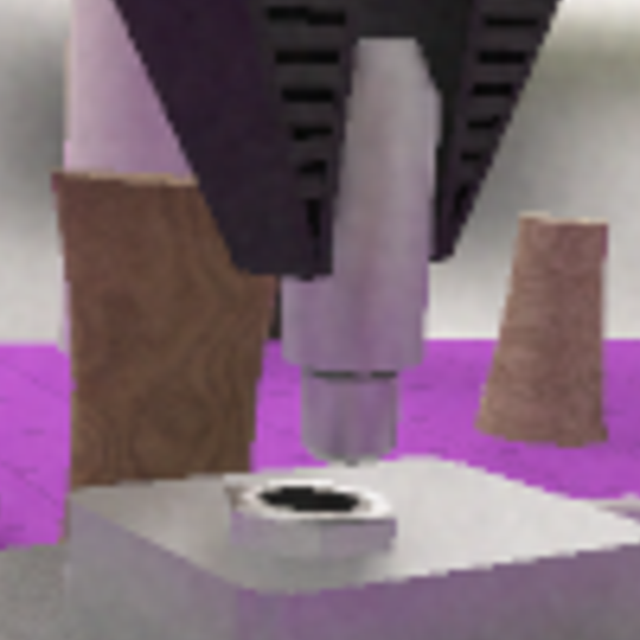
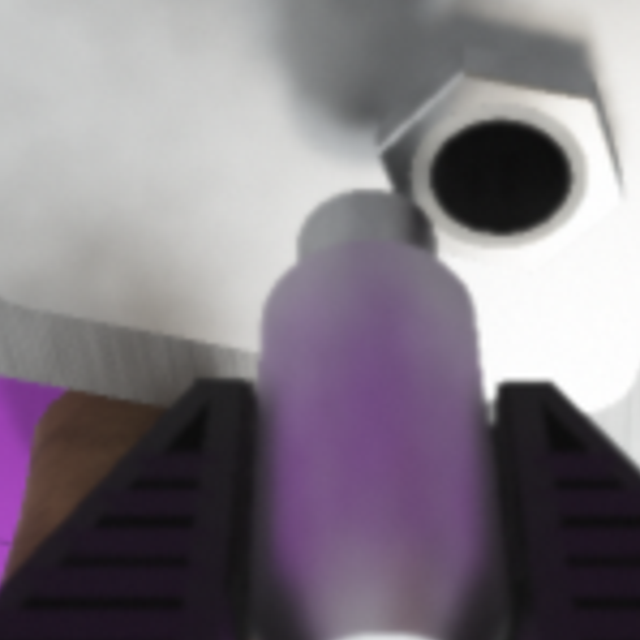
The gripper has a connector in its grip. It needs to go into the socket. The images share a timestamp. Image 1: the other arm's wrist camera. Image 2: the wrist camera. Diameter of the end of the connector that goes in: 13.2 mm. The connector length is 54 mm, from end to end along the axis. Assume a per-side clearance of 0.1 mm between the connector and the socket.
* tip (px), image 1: (347, 455)
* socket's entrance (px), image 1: (309, 500)
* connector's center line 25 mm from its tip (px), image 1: (355, 273)
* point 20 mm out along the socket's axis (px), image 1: (321, 346)
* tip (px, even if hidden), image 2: (366, 234)
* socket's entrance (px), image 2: (500, 178)
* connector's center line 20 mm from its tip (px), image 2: (371, 372)
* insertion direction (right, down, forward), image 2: [0.08, -0.65, 0.76]
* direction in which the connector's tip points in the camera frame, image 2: [-0.02, -0.63, 0.77]
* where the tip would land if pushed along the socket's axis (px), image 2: (369, 211)
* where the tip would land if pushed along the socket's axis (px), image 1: (345, 481)
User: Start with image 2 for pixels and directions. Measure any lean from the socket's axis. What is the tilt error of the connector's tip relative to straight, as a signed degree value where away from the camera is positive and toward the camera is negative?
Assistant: +2°
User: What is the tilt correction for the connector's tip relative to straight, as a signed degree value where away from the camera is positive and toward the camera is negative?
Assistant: -2°
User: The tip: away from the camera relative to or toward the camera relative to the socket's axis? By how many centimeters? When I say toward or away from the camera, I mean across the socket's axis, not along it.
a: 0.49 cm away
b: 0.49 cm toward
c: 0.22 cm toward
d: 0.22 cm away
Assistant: a
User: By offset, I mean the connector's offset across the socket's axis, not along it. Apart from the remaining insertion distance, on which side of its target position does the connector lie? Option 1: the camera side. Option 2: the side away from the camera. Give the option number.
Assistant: 2
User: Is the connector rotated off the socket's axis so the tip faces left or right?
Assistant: left
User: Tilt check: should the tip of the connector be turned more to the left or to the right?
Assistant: right
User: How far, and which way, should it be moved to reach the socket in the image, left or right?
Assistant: 12.2 mm right
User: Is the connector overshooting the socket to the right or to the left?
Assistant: left
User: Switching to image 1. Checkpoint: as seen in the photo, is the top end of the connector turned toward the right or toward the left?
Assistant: left
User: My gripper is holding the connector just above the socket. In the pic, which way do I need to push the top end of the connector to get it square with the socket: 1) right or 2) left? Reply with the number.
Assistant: 1
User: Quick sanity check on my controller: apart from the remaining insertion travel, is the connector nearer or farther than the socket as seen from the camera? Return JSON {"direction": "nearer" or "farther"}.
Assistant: {"direction": "farther"}
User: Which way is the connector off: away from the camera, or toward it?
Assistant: away
